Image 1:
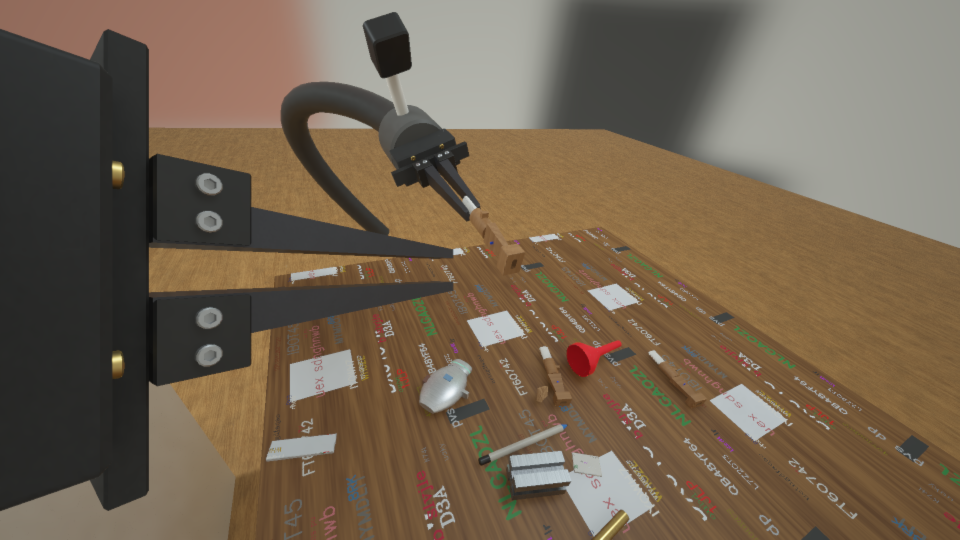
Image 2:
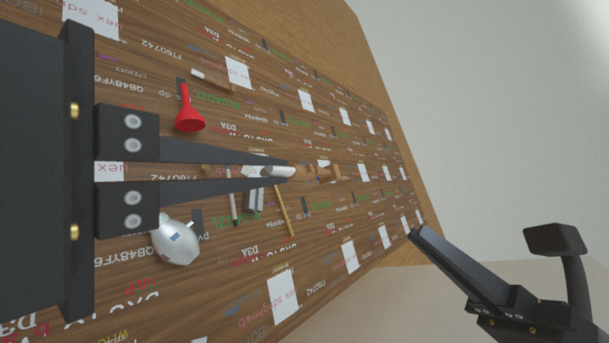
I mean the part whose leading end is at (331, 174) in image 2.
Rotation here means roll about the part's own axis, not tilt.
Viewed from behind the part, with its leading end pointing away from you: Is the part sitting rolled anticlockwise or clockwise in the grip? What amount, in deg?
Anticlockwise, 20 deg
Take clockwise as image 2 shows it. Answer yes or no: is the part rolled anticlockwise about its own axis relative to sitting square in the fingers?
Yes
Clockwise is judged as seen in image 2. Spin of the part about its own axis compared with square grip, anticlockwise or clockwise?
Anticlockwise
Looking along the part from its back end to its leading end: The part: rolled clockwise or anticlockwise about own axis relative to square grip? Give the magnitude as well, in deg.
Anticlockwise, 20 deg
